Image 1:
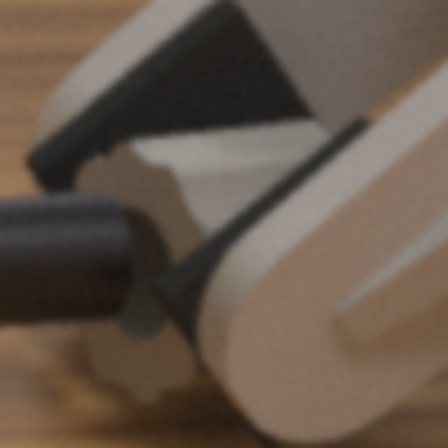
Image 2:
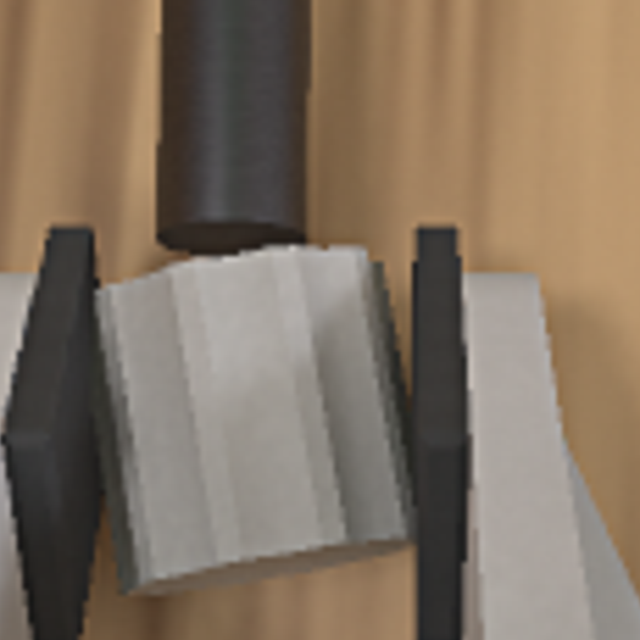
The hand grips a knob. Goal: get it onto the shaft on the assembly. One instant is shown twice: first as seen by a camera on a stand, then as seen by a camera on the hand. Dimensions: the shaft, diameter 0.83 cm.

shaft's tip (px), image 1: (103, 256)
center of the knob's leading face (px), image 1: (135, 273)
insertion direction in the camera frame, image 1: [-0.92, 0.00, -0.38]
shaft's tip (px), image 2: (232, 240)
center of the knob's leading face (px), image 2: (231, 289)
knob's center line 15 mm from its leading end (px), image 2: (277, 563)
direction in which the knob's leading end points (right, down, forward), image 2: [-0.18, -0.97, 0.19]
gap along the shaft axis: 2.4 mm
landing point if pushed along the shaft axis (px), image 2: (232, 246)
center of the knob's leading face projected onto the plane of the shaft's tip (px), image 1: (101, 275)
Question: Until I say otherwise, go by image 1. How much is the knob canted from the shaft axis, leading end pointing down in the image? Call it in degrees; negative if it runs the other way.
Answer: 3
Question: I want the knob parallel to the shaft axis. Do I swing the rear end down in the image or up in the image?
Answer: down
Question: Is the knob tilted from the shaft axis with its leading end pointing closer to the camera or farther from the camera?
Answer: closer
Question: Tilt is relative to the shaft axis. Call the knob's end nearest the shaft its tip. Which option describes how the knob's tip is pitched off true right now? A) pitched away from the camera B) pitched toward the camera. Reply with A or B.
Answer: B
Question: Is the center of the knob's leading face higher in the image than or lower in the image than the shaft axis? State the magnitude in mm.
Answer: lower, 1.2 mm
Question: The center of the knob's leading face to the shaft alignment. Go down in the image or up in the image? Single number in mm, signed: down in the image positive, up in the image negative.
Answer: -1.2
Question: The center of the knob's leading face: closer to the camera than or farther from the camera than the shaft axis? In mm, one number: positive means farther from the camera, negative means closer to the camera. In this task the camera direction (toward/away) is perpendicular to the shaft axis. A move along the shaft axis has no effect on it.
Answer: 0.5
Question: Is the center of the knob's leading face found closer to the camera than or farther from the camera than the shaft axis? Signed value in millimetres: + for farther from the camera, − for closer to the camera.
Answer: 0.5
